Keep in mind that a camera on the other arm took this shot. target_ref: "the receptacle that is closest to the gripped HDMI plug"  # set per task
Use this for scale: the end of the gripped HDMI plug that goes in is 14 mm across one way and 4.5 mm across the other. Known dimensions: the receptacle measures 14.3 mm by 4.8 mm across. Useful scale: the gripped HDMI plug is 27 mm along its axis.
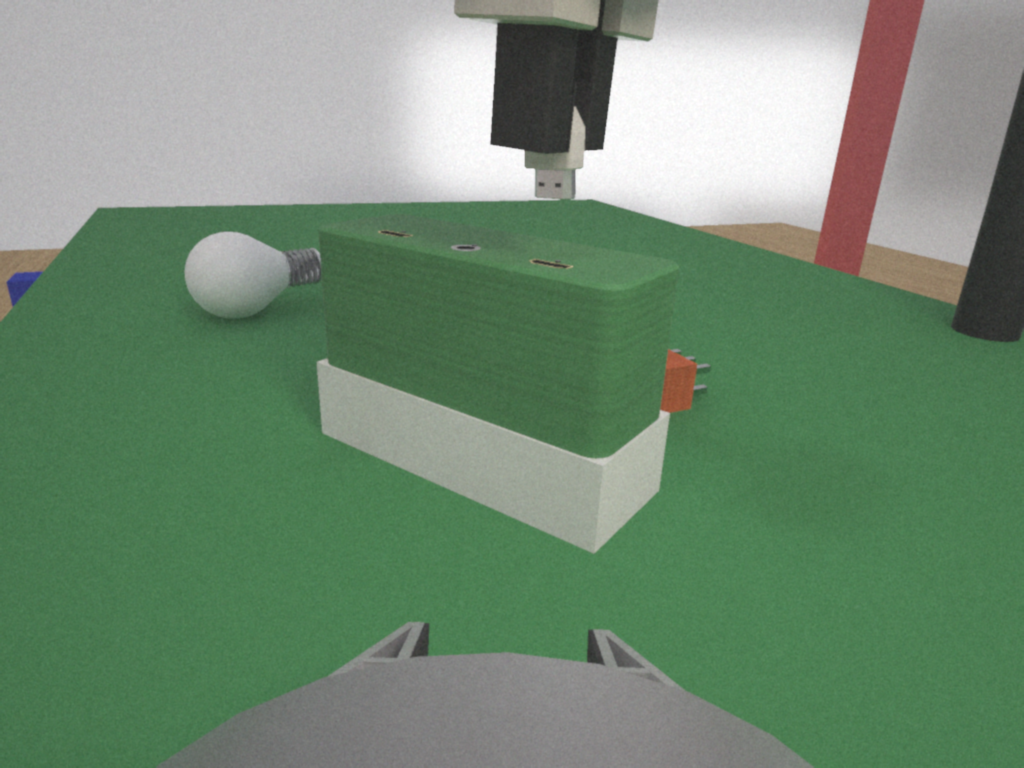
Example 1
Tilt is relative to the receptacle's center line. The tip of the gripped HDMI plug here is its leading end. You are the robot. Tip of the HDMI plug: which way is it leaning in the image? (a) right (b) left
a
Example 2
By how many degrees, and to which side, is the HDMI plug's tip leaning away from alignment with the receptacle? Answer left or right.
3 degrees, right
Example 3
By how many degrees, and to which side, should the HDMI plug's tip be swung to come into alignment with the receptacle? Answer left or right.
3 degrees, left
